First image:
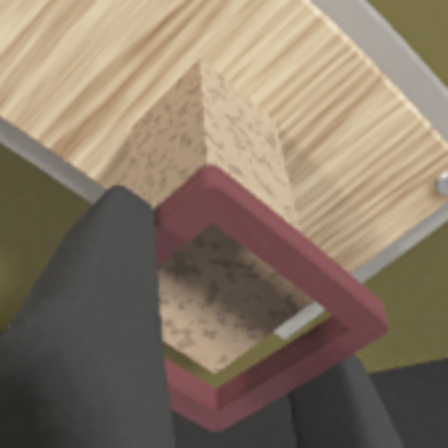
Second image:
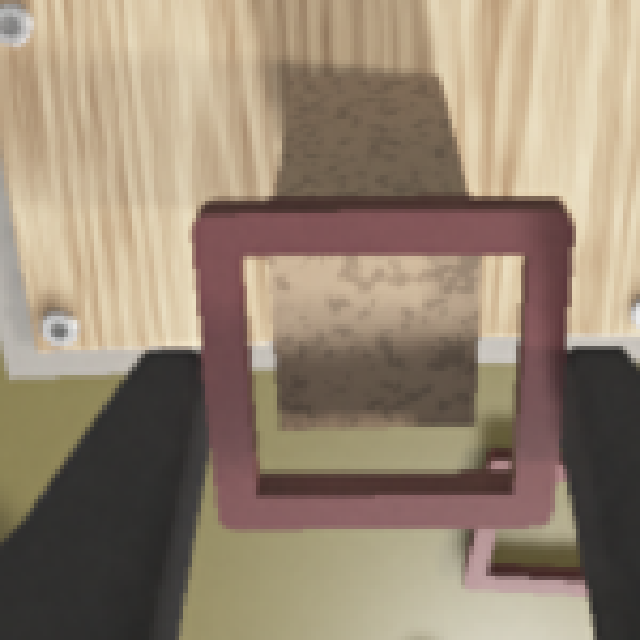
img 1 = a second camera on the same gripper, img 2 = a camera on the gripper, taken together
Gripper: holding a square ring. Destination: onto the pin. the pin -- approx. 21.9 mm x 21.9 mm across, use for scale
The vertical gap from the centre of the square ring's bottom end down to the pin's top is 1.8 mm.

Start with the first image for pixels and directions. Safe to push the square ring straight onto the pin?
No. Tilt the square ring's tail end 4 deg closer to the camera, pivoting on its leading end. Then guide it straight on.
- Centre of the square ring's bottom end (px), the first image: [214, 306]
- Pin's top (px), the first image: [213, 304]
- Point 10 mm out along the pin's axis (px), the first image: [215, 351]
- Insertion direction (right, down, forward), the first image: [0.05, -0.73, 0.68]
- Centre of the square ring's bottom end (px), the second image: [384, 360]
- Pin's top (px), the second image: [376, 343]
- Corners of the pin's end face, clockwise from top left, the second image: [267, 255], [482, 249], [475, 425], [279, 430]
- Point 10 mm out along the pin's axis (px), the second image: [378, 395]
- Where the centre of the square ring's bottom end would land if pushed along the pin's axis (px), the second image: [383, 351]
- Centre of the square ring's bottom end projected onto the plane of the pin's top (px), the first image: [214, 298]

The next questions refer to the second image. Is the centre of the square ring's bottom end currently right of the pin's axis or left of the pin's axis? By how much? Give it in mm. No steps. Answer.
1 mm right
